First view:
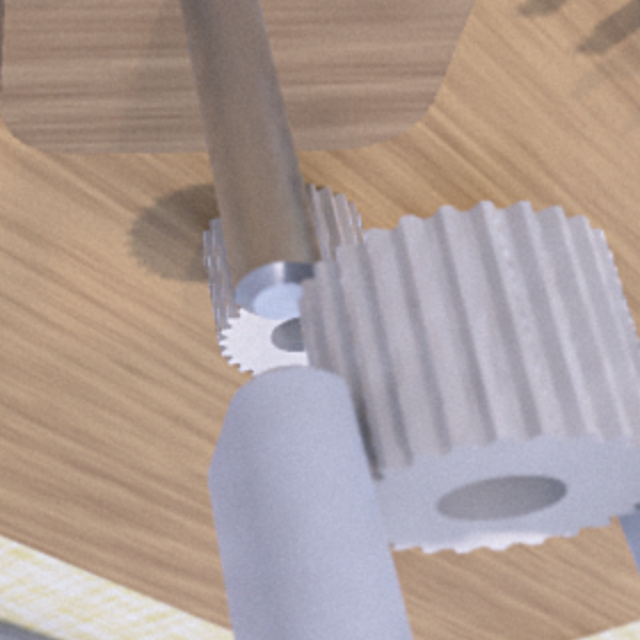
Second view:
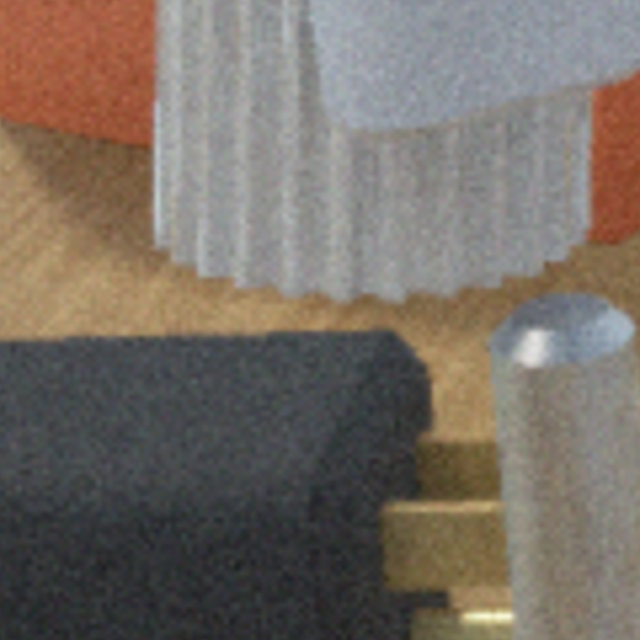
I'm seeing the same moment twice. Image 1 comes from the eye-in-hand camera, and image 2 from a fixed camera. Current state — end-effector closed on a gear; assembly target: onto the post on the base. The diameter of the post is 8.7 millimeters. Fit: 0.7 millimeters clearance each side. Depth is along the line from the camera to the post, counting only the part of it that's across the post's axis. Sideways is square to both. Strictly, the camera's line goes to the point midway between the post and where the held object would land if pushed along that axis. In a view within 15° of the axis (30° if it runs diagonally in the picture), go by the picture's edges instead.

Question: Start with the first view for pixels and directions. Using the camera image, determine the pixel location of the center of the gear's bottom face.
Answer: [448, 283]
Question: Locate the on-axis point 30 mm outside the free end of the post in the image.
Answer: [347, 600]
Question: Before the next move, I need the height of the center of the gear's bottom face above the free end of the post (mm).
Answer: 2.9
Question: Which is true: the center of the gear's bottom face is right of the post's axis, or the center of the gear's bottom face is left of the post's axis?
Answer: right
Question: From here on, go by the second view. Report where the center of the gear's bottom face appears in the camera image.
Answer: [372, 227]
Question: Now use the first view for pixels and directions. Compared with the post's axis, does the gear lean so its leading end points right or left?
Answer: right
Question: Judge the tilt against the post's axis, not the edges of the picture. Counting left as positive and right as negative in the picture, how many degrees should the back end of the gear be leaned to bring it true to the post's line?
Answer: -3°
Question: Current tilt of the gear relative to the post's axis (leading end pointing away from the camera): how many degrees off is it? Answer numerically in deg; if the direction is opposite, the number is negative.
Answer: -6
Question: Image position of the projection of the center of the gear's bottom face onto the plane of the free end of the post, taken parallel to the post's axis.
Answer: [440, 257]
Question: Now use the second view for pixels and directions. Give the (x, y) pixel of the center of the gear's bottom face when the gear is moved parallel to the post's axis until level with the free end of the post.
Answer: [377, 272]
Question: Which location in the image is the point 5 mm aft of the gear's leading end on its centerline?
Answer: [374, 148]
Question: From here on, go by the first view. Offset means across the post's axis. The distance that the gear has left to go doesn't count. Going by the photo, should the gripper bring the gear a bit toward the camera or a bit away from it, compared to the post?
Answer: A bit away from the camera, 1.2 mm.
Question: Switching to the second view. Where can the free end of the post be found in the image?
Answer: [559, 311]
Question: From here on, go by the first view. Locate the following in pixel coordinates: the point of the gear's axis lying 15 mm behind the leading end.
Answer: [486, 437]
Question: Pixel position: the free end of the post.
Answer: [283, 302]
